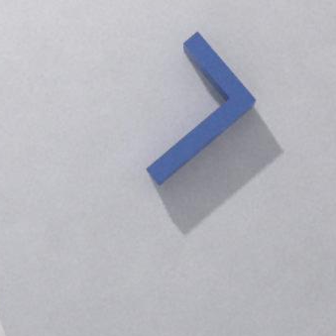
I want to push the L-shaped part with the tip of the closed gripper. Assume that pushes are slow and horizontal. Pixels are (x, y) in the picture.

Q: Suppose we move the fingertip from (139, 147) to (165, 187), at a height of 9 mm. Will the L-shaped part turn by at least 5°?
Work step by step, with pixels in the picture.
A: In the picture, it goes mostly down.
The center of mass is at (205, 112).
The push's line passes left of the center of mass.
Pushing down, left of the center of mass, turns it counterclockwise.
Answer: Yes.
